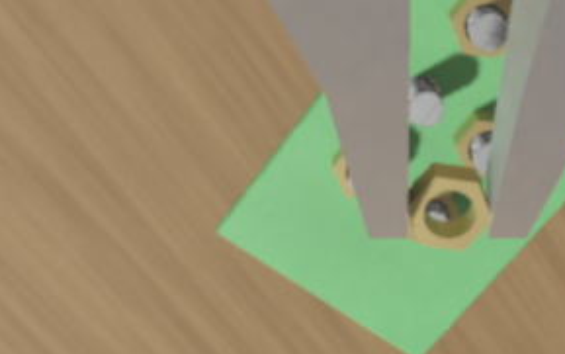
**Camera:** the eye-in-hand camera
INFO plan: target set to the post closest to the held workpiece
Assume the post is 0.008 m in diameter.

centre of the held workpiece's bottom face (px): [447, 198]
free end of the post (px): [426, 109]
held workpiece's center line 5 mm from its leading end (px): [449, 210]
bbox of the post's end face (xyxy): [407, 92, 444, 127]
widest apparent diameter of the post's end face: 37 px
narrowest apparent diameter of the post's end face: 35 px
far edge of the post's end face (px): [430, 126]
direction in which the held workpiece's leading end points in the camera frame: [-0.02, -0.49, 0.87]
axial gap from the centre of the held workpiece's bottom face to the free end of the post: 41.3 mm
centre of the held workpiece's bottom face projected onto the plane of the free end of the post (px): [426, 117]

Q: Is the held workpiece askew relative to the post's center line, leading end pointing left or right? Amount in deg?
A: right, 3°

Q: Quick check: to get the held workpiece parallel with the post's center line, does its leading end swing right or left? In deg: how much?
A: left, 3°
